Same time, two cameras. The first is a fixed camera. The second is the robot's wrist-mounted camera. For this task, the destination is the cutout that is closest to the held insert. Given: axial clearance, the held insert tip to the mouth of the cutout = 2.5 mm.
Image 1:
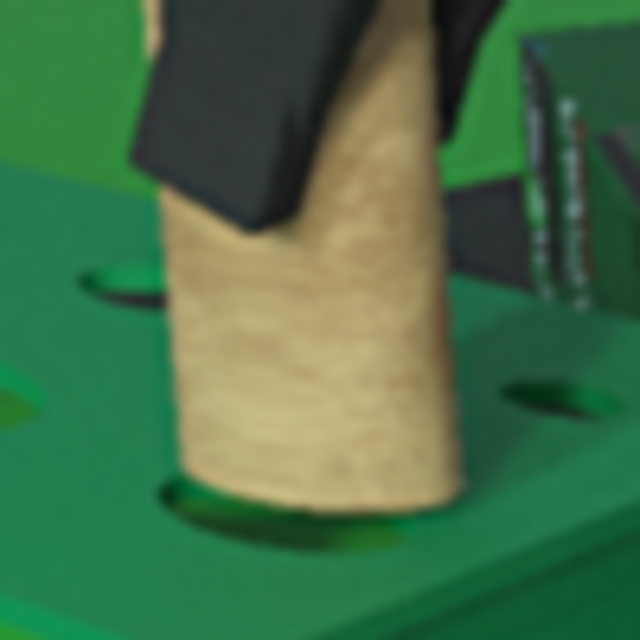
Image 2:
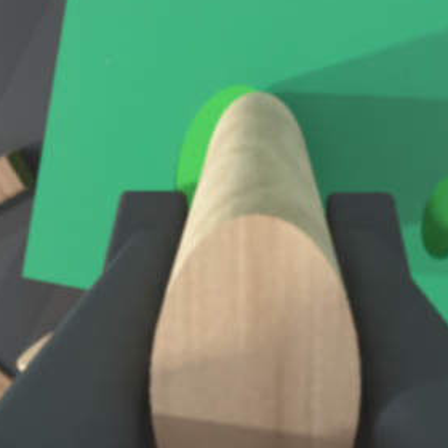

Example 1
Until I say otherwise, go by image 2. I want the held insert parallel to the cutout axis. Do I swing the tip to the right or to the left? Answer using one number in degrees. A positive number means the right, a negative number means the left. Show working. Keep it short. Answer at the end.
Tip at [257, 182]
50 mm back along its center line: [256, 279]
If it were straight, that would be at [256, 279]
The difference has a component of 0.0 px to the left
At about 8.07 px/mm, that's 0.0 / 8.07 = 0.0 mm
Its tail end leans asin(0.0 / 50) = 0° that way
Final answer: 0

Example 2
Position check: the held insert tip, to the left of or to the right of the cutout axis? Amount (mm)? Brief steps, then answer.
Tip at [257, 182], cutout at [228, 173]
Gap along the axis ≈ 2.5 mm
Pushed straight in, it lands at [257, 178]
Its miss has a component of 29.0 px to the right
Scale that way ≈ 5.39 px/mm
Offset = 29.0 / 5.39 = 5.4 mm
Final answer: Right, 5.4 mm

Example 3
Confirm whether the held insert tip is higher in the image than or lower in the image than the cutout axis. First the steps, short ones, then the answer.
Tip at [257, 182], cutout at [228, 173]
Gap along the axis ≈ 2.5 mm
Pushed straight in, it lands at [257, 178]
Its miss has a component of 5.1 px toward the bottom of the picture
Scale that way ≈ 5.25 px/mm
Offset = 5.1 / 5.25 = 1.0 mm
Final answer: Lower

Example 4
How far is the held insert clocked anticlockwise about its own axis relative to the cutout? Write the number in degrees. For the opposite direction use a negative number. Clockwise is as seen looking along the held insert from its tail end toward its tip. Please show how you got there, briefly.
Across its tip, its midline runs from [206, 181] to [308, 182]
Matched to the cutout, that would run from [206, 172] to [307, 192]
So it's rolled about 11° anticlockwise
Final answer: 11
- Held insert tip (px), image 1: [320, 471]
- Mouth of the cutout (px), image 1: [285, 509]
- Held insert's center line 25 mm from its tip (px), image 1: [303, 244]
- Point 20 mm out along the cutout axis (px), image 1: [271, 327]
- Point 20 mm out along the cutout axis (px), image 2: [223, 202]
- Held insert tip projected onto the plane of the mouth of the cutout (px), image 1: [322, 494]

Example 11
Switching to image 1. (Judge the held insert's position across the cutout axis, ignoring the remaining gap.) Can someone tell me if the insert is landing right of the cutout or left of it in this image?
It's landing right of it.
